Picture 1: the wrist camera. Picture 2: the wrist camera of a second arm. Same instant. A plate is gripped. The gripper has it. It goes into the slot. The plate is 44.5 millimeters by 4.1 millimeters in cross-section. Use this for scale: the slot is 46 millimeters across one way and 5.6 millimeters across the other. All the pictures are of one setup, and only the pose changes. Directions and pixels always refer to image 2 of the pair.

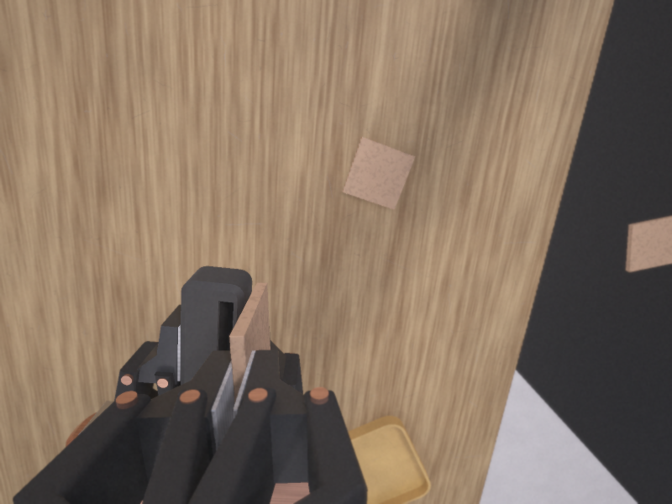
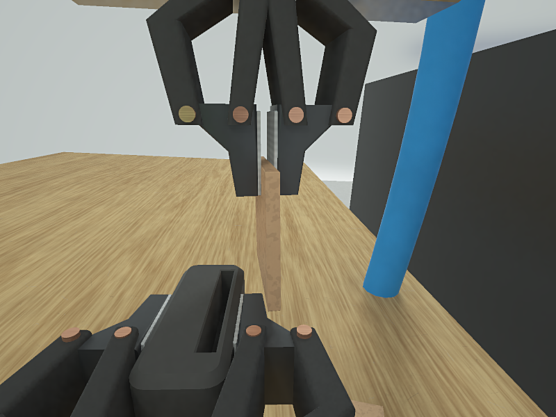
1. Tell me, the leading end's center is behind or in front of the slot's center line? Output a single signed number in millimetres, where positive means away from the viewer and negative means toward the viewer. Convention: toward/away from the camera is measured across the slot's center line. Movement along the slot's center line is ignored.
10

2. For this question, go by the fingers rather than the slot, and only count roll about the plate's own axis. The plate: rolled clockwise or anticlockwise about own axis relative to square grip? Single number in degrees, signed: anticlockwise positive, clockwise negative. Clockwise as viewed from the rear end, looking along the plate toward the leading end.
0

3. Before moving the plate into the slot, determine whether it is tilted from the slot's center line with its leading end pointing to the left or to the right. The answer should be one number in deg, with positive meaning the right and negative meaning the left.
1

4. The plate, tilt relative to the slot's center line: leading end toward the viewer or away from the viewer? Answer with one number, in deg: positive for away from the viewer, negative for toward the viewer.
-2

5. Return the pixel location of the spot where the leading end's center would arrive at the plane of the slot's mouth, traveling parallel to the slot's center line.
(266, 283)

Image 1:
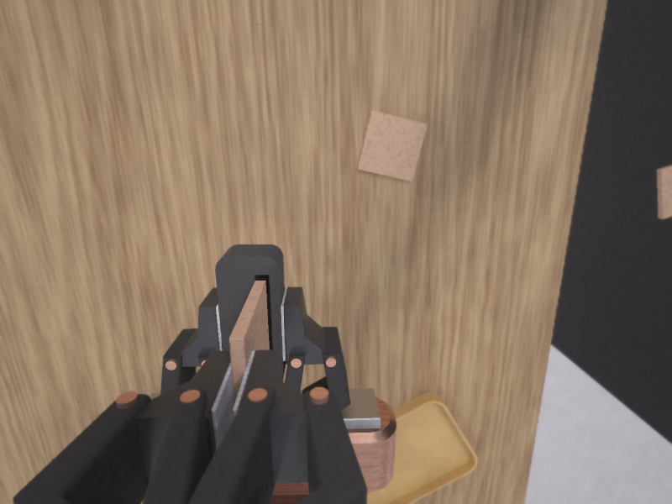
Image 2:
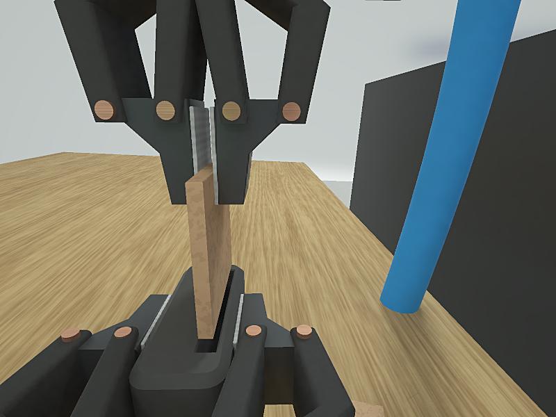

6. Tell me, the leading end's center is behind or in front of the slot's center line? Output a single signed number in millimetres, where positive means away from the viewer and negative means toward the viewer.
0

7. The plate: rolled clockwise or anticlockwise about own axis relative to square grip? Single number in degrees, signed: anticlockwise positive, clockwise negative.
0

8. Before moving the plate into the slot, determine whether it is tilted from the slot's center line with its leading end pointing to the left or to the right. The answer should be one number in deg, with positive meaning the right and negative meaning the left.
0

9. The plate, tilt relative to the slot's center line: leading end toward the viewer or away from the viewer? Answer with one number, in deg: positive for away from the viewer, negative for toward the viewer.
0

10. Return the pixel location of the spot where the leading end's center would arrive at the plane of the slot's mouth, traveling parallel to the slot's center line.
(218, 302)
